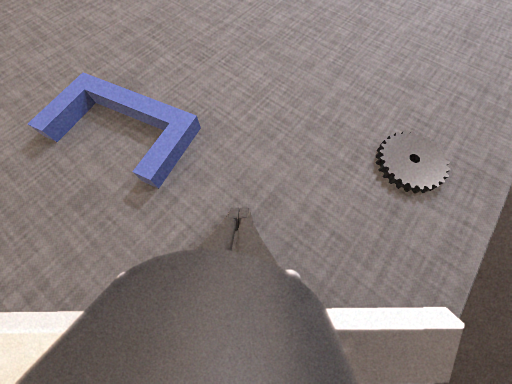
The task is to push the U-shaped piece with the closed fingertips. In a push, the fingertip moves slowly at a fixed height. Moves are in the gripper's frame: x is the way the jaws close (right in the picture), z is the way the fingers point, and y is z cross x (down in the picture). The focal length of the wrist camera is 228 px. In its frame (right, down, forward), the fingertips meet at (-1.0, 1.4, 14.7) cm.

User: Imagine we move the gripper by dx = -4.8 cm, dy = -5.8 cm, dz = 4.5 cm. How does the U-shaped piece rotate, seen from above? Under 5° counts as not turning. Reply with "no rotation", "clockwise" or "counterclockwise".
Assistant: counterclockwise

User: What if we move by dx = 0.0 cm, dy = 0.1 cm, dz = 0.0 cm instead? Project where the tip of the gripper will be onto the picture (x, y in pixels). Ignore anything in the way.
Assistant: (239, 215)
